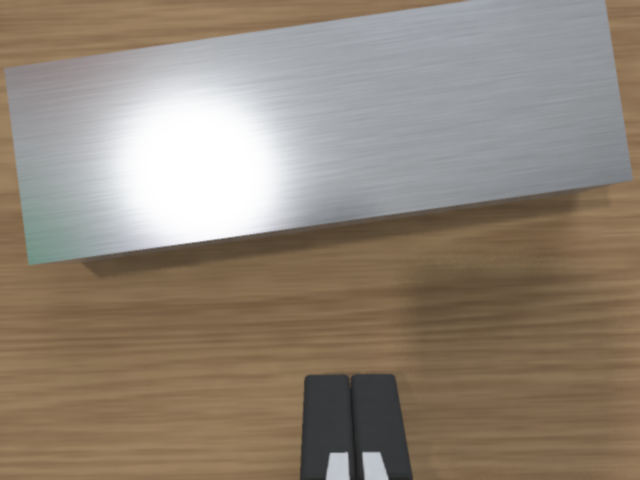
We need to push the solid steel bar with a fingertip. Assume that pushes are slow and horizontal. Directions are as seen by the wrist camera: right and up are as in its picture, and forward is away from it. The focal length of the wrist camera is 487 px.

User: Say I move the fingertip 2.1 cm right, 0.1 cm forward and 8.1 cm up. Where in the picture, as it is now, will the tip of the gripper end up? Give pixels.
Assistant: (440, 43)

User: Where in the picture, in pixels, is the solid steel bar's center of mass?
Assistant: (316, 135)

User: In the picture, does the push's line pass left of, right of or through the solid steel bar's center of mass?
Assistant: Right of it

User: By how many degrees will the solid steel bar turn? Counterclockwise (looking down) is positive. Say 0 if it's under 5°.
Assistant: 34
